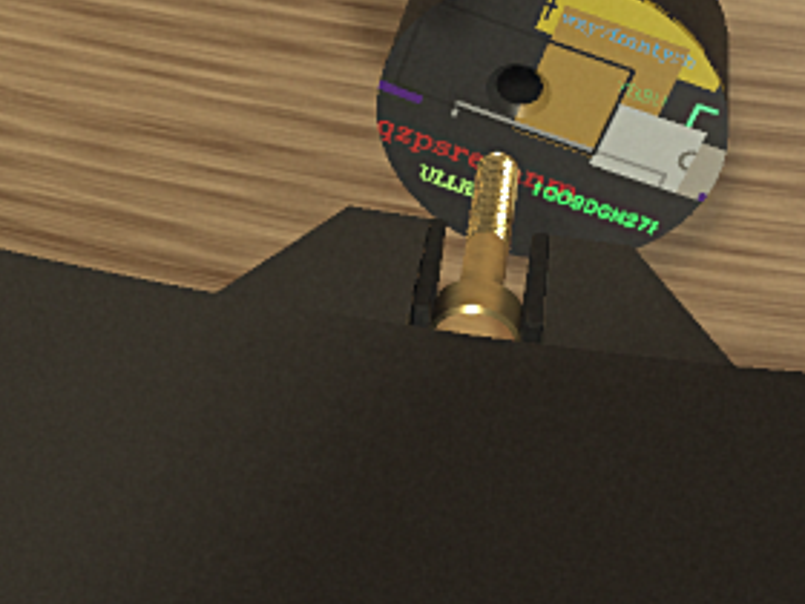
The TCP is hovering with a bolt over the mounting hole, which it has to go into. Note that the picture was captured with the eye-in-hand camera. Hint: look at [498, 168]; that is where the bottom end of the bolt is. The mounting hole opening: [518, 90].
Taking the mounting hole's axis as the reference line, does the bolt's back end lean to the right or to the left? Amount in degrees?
3 degrees right
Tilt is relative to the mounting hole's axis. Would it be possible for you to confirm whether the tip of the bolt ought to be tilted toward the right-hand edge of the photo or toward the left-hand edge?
It ought to be tilted toward the right-hand edge.
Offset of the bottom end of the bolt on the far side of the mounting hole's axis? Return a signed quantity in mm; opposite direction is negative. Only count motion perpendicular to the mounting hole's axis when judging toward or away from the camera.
-0.9
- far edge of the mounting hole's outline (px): [514, 109]
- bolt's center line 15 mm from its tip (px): [483, 271]
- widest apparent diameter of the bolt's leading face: 42 px
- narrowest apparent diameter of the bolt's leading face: 32 px
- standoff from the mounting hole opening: 14.5 mm
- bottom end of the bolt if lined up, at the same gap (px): [499, 175]
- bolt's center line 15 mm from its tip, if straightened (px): [475, 270]
